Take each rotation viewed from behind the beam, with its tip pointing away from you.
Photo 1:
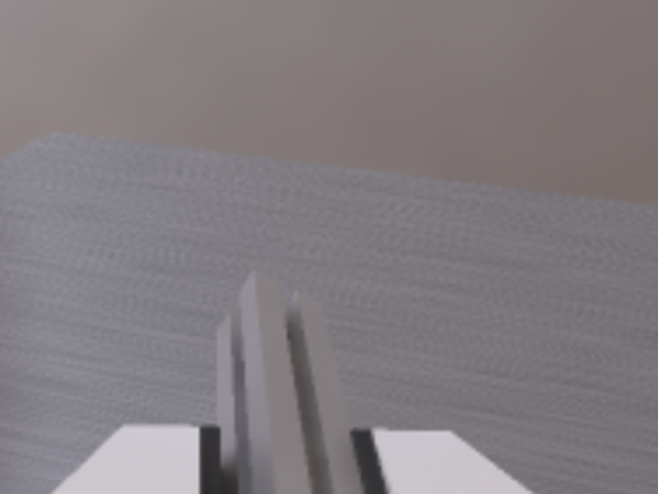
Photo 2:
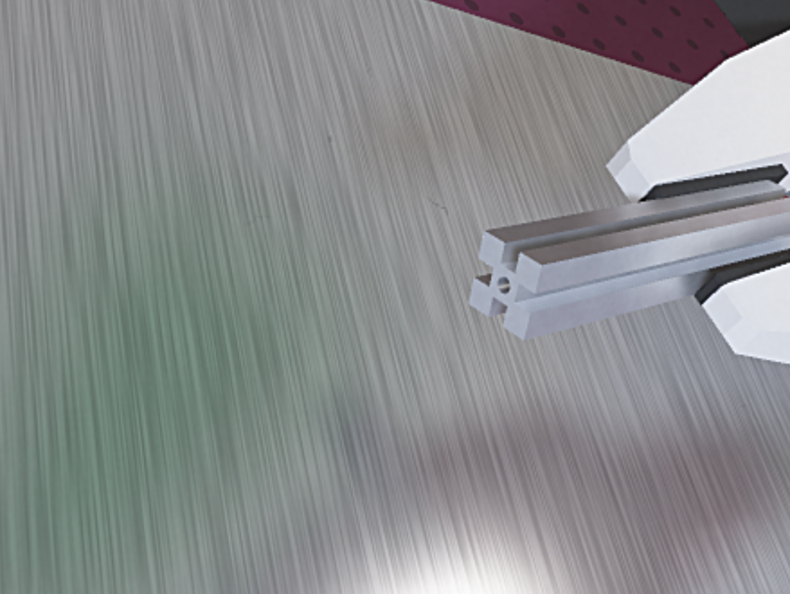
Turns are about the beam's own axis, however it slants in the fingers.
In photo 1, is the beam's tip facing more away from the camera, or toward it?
away

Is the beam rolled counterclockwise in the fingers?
no
